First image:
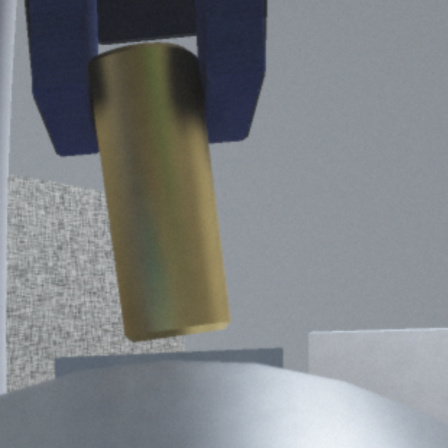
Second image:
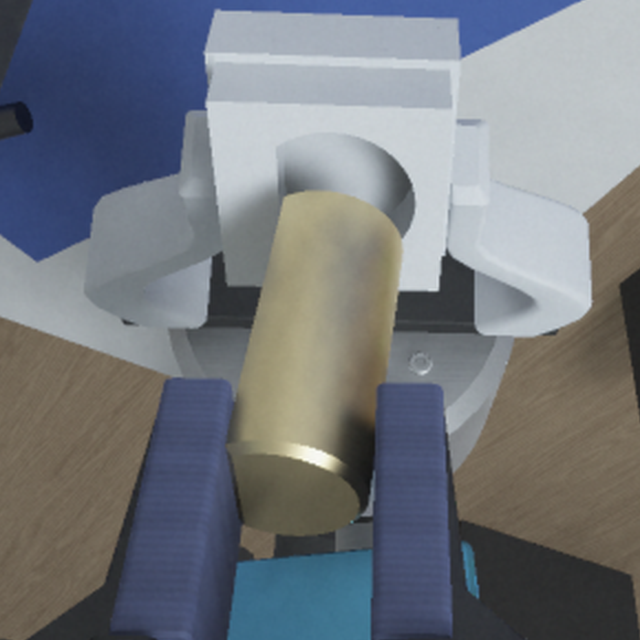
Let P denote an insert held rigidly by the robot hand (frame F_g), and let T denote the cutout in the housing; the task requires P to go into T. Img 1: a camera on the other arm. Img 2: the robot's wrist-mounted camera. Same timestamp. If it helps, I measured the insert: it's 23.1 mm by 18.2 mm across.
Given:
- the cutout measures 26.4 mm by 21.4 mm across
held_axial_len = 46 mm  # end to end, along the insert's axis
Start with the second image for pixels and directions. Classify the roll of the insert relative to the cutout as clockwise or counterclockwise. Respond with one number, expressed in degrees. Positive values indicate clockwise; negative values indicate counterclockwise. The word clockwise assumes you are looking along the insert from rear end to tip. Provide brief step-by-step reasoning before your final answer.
Across its tip, its midline runs from (281, 234) to (380, 244)
Matched to the cutout, that would run from (281, 234) to (380, 244)
So it's rolled about 0°
=> 0

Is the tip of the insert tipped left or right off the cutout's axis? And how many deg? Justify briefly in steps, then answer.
Tip at (330, 239)
30 mm back along its center line: (300, 394)
If it were straight, that would be at (320, 379)
The difference has a component of 19.4 px left
At about 7.29 px/mm, that's 19.4 / 7.29 = 2.7 mm
Its rear end leans asin(2.7 / 30) = 5° that way, so its tip points right
=> 5° right

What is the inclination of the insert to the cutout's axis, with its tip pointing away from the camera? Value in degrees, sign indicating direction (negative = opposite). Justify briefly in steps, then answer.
If it were straight, the insert would be seen about 40° from end-on
It's seen about 47° from end-on
Its rear end leans 47 - 40 = 7° away from the camera, so its tip points towards the camera
=> -7

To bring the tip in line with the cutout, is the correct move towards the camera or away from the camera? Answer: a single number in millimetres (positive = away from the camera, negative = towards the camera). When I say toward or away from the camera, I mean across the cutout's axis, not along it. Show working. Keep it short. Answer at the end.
The second image: tip at (330, 239), cutout at (331, 203)
The first image: tip at (165, 337), cutout at (166, 361)
Let g be the gap along the axis, d the offset away from the second image's camera, and s the offset to the right in the second image
s ≈ 0.3 mm
In the second image it looks 5.6 mm out along the axis: 0.61 g + 0.79 d = 5.6
In the first image it looks 4.3 mm out along the axis: 1.0 g + 0.08 d + 0.01 s = 4.3
Solving: g = 4.0 mm, d = 4.0 mm
=> -4.0
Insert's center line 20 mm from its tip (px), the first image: (150, 224)
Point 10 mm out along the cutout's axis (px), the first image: (164, 307)
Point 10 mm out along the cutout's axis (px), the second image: (328, 244)
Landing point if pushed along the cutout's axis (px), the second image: (332, 223)
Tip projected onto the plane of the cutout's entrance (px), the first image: (166, 360)
